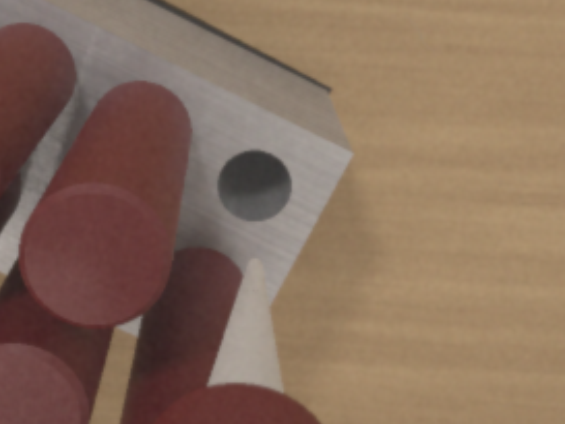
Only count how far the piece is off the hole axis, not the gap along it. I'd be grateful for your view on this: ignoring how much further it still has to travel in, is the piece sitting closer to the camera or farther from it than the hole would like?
closer

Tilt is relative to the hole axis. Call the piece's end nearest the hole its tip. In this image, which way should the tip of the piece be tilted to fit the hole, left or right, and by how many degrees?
Left, 2.7 degrees

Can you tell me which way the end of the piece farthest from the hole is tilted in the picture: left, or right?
Left

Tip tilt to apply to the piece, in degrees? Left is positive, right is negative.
+2.7°

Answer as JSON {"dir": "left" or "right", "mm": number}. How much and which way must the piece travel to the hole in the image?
{"dir": "right", "mm": 0.7}

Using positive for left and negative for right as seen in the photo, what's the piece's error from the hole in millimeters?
+0.7 mm
